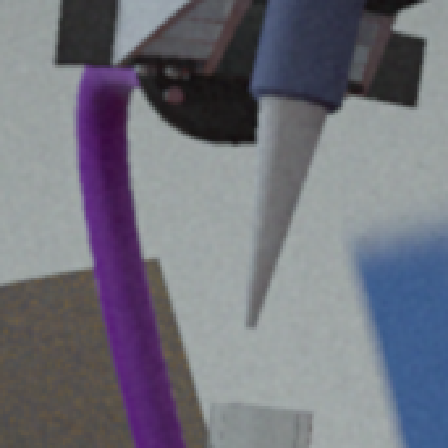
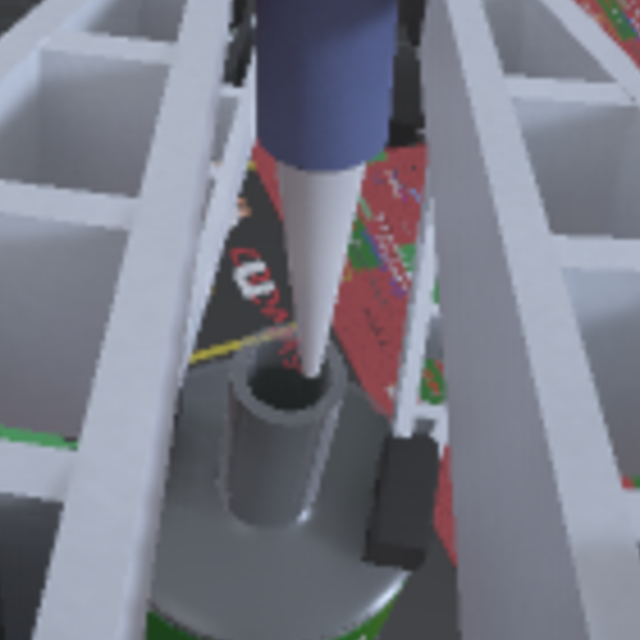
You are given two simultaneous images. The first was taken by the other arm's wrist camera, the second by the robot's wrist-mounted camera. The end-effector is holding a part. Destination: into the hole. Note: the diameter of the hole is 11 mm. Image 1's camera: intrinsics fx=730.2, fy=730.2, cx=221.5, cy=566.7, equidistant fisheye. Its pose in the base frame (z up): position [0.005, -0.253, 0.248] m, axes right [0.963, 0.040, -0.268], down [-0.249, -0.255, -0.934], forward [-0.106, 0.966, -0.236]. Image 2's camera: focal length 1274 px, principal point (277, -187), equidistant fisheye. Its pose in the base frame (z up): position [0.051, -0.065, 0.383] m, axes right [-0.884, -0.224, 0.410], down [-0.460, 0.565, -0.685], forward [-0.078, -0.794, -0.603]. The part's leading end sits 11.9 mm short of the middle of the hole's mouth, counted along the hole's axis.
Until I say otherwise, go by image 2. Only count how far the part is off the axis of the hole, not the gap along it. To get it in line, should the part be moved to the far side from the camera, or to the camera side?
To the far side from the camera, 6 mm.

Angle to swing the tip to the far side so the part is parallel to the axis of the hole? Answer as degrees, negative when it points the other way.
13

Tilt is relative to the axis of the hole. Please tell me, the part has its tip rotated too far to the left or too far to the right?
Too far to the right.

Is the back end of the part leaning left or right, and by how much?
Left, 6°

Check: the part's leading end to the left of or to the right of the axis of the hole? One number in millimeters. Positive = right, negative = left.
3

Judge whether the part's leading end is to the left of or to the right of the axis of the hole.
Right
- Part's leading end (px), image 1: (249, 327)
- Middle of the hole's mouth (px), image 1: (261, 407)
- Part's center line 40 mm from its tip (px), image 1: (301, 74)
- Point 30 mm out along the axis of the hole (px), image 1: (278, 207)
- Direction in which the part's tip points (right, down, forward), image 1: [-0.18, 0.86, 0.47]
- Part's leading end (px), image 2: (310, 371)
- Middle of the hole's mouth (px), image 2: (288, 373)
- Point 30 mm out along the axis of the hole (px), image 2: (312, 245)
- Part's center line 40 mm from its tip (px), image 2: (323, 97)
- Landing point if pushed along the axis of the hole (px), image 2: (301, 415)
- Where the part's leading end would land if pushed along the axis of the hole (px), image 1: (242, 404)

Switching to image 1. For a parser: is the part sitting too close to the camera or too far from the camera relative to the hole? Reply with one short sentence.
It is too far from the camera.

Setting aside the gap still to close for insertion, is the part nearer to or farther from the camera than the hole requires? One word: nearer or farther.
farther
